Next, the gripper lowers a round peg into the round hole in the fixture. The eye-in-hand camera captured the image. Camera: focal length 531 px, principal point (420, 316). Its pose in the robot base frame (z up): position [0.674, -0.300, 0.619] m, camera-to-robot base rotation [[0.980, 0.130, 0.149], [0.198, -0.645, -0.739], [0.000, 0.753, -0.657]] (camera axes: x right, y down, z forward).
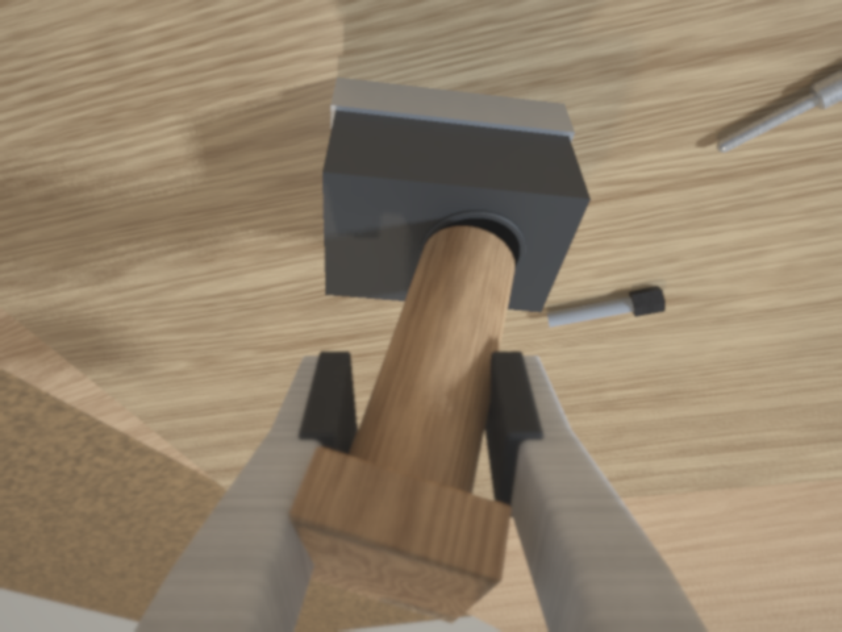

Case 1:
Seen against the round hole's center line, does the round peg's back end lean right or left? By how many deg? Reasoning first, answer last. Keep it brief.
Tip at (468, 259)
50 mm back along its center line: (423, 425)
If it were straight, that would be at (484, 432)
The difference has a component of 59.4 px left
At about 5.05 px/mm, that's 59.4 / 5.05 = 11.8 mm
Its back end leans asin(11.8 / 50) = 14° that way, so its tip points right
Answer: left, 14 degrees
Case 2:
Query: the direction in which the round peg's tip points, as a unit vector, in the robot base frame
[0.24, 0.04, -0.97]
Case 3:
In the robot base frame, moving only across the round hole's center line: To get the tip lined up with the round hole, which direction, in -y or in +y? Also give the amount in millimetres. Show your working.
Move right ≈ 1.1 mm, along [0.94, 0.33, 0.00]
Move away from the camera ≈ 1.1 mm, along [0.33, -0.94, 0.00]
y: 1.1 × 0.33 + 1.1 × -0.94 = -0.7 mm
Answer: -y, 0.7 mm
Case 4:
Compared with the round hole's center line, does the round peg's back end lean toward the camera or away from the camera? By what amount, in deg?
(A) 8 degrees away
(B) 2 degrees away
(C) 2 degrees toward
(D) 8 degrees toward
C
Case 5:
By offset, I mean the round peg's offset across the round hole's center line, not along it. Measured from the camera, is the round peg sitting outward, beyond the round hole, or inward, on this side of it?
Inward
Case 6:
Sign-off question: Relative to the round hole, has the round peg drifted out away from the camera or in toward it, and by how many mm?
In toward the camera, 1.1 mm
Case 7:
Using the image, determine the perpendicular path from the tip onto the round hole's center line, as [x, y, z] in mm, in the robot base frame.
[1.4, -0.7, 0.0]
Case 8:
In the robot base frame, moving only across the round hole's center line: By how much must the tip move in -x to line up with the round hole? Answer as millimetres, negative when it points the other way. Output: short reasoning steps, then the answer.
Move right ≈ 1.1 mm, along [0.94, 0.33, 0.00]
Move away from the camera ≈ 1.1 mm, along [0.33, -0.94, 0.00]
x: 1.1 × 0.94 + 1.1 × 0.33 = 1.4 mm
Answer: -1.4
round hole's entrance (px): (472, 255)
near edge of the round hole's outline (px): (469, 218)
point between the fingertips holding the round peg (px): (421, 391)
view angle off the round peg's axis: 43 degrees
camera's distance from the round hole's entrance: 14.2 cm
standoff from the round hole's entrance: 2.6 mm
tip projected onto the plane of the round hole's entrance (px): (468, 252)
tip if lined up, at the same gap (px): (473, 262)
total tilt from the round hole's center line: 14 degrees
